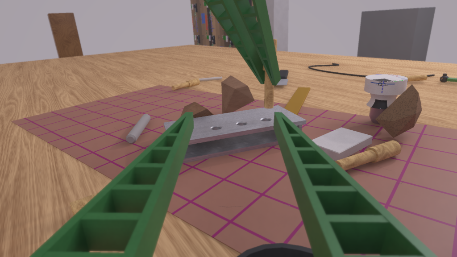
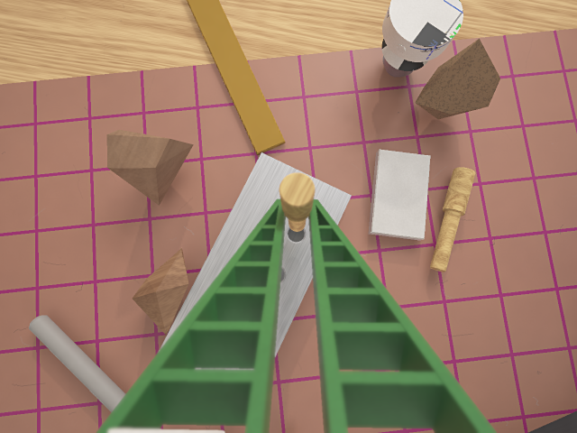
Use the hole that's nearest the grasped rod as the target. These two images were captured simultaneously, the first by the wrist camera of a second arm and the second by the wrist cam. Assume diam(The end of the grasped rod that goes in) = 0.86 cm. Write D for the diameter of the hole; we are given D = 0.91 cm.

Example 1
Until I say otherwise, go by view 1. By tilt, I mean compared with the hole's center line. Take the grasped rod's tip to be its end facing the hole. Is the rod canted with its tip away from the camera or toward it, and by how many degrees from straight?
Tip toward the camera, 4°
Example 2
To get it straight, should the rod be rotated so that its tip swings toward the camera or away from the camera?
Away from the camera
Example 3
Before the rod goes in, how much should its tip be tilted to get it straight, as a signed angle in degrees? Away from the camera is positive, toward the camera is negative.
+4°
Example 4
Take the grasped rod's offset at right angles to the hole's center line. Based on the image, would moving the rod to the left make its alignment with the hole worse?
No
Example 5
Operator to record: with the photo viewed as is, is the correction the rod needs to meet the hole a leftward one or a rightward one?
Leftward
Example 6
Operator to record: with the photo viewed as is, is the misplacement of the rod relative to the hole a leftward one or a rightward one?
Rightward
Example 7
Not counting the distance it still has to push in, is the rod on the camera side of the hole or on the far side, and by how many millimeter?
On the far side, 3 mm.
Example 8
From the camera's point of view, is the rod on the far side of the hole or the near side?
The far side
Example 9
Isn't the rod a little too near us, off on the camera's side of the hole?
No
